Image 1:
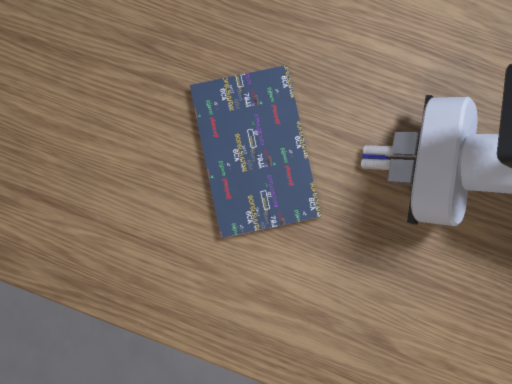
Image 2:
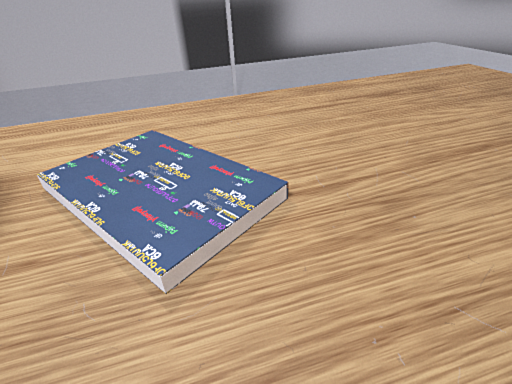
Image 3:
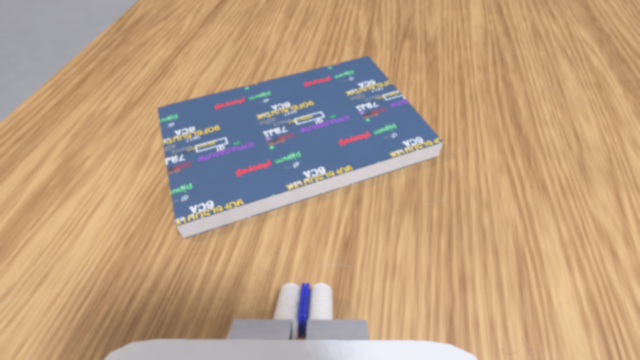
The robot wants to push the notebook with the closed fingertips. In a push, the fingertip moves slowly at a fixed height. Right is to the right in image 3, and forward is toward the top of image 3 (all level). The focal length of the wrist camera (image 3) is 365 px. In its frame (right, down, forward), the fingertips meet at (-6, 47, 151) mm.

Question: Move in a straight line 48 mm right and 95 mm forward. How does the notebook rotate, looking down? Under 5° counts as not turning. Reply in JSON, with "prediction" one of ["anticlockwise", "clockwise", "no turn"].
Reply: {"prediction": "anticlockwise"}
